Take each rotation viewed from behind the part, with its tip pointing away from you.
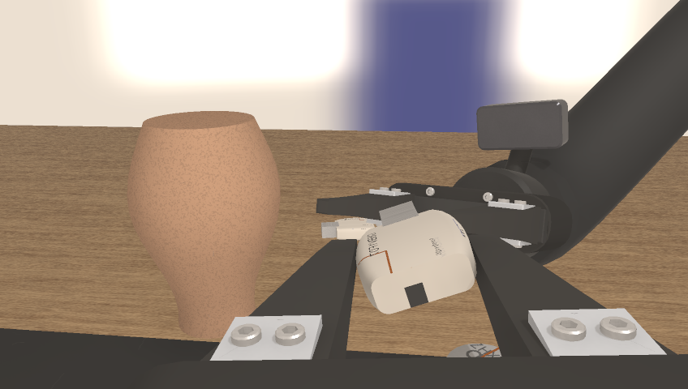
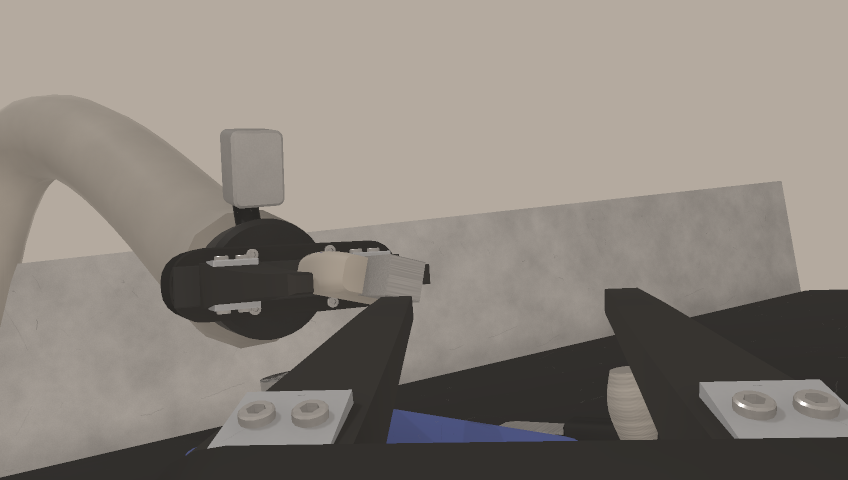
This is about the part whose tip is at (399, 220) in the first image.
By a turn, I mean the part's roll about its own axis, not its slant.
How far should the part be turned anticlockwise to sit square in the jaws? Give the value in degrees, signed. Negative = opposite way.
-14
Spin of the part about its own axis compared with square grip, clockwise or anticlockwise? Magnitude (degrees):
14° anticlockwise
